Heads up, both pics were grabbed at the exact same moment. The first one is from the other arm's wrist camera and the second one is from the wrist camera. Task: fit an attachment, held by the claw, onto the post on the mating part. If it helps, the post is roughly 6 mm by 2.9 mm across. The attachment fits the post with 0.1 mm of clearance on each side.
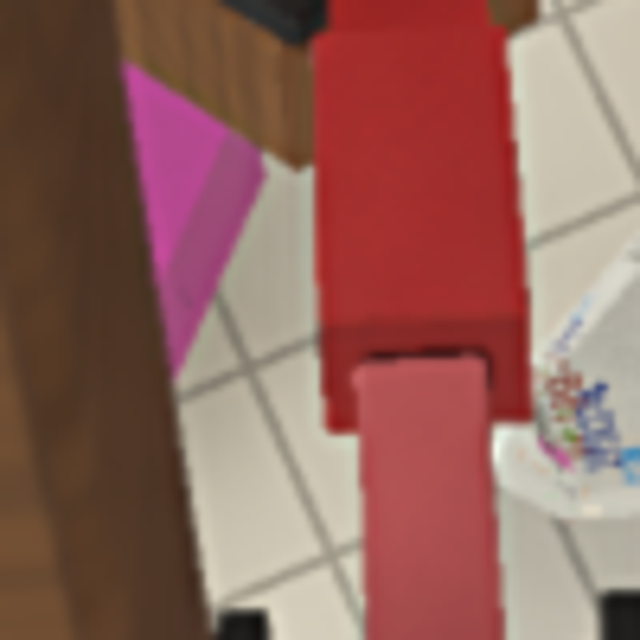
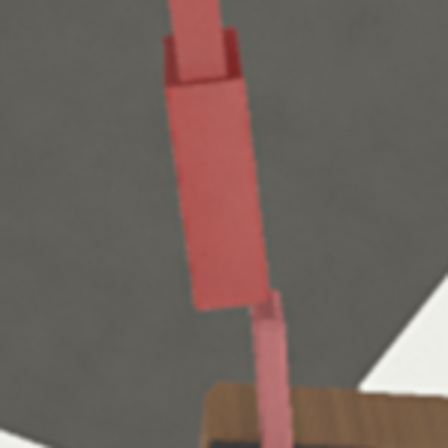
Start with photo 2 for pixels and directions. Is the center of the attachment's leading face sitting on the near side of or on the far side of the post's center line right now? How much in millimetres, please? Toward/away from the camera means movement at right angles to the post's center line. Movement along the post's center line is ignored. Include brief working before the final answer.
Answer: Photo 2: leading end at (229, 275), post at (266, 304)
Photo 1: leading end at (426, 376), post at (421, 373)
Let g be the gap along the axis, d the offset away from photo 2's camera, and s the offset to the right in photo 2
s ≈ -3.3 mm
In photo 2 it looks 2.9 mm out along the axis: 0.8 g + 0.61 d + 0.01 s = 2.9
In photo 1 it looks 0.2 mm across the axis (right is positive): 1.0 d - 0.02 s = 0.2
Solving: g = 3.6 mm, d = 0.1 mm
=> Far side, 0.1 mm

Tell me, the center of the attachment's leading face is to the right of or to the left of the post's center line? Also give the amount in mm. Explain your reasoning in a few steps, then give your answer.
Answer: Leading end at (229, 275), post at (266, 304)
Gap along the axis ≈ 3.6 mm
Pushed straight on, it lands at (232, 306)
Its miss has a component of 34.1 px left
Scale that way ≈ 10.19 px/mm
Offset = 34.1 / 10.19 = 3.3 mm
=> Left, 3.3 mm

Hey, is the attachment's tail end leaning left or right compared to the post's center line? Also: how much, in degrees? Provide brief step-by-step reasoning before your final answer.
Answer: Leading end at (229, 275)
20 mm back along its center line: (206, 94)
If it were straight, that would be at (215, 93)
The difference has a component of 8.6 px left
At about 10.73 px/mm, that's 8.6 / 10.73 = 0.8 mm
Its tail end leans asin(0.8 / 20) = 2° that way, so its leading end points right
=> Left, 2 deg
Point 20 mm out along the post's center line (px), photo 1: (408, 108)
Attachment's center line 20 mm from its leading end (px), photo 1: (414, 132)
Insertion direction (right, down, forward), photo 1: [0.04, 0.79, -0.61]
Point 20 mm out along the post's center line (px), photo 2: (253, 126)
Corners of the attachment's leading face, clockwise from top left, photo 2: (191, 247), (261, 239), (270, 304), (195, 312)
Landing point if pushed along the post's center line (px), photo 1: (429, 427)

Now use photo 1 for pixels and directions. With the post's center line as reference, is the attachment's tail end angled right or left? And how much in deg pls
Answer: 0 deg
